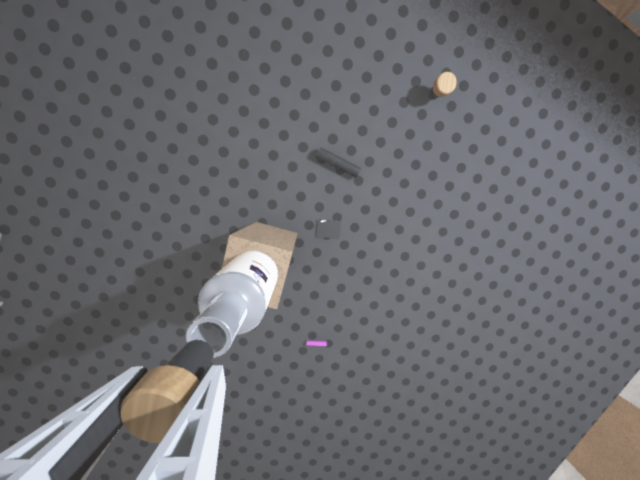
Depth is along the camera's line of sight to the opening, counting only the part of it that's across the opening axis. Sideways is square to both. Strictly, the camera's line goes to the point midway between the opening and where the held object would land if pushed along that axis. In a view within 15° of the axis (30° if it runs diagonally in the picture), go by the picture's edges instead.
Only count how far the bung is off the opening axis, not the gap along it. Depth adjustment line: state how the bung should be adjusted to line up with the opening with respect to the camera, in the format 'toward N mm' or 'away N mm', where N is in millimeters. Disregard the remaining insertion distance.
toward 1 mm
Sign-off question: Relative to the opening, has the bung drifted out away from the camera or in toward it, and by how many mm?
Out away from the camera, 1 mm
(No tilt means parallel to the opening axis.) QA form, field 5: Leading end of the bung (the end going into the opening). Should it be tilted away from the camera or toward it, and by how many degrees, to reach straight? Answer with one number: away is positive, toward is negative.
6°
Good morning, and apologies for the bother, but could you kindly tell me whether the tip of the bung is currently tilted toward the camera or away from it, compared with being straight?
Toward
